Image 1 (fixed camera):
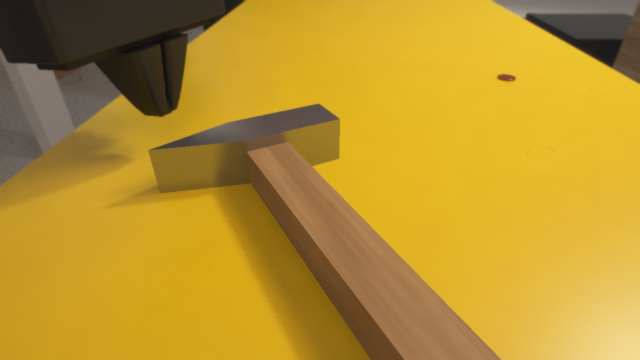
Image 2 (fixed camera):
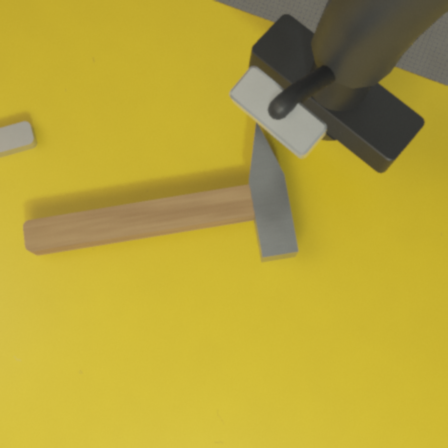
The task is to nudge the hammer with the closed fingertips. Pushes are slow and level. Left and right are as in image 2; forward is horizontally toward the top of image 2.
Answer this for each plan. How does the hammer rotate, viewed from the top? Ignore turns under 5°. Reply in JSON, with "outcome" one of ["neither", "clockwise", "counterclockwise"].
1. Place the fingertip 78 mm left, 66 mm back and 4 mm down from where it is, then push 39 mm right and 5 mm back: {"outcome": "neither"}
